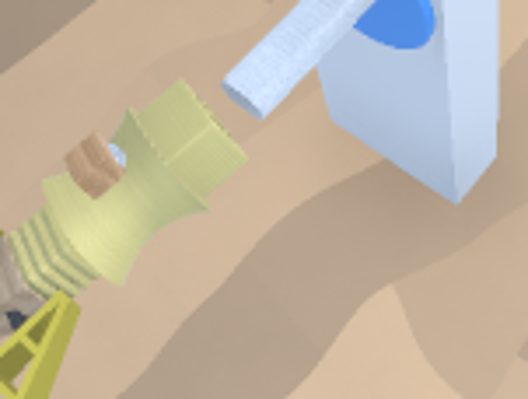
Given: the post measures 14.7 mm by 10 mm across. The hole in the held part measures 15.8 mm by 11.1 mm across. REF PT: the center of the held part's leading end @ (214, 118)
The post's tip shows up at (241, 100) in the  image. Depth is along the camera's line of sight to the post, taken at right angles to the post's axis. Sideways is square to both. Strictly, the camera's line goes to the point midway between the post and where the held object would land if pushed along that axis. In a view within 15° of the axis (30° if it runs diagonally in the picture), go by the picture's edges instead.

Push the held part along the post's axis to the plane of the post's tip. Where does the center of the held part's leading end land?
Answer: (238, 93)
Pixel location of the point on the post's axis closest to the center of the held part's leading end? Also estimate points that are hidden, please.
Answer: (218, 125)
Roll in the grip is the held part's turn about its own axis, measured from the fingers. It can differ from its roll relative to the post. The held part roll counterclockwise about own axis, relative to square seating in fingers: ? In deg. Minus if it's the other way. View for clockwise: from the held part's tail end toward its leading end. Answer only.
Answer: +26
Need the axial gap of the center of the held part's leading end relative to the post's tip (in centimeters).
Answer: 0.9
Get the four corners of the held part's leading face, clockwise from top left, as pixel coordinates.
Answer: (179, 76), (215, 114), (250, 161), (213, 122)
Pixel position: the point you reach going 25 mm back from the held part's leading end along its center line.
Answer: (138, 183)
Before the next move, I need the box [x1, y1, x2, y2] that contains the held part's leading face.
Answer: [179, 76, 250, 161]
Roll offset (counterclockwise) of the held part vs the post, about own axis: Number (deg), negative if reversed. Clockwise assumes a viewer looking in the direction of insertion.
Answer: +20
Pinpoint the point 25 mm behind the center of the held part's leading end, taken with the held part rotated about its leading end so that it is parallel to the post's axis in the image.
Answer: (144, 190)
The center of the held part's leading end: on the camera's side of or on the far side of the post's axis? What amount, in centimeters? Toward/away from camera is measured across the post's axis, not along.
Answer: Can't tell exactly from this view: probably between 1.0 cm to the camera's side and 0.5 cm to the far side. A closer look or another angle would help.
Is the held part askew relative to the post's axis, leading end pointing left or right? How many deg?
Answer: 5° right
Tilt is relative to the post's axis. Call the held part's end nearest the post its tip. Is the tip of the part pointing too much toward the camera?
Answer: Yes
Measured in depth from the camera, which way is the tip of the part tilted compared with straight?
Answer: Toward the camera
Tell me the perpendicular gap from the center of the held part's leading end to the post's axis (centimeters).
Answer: 0.3
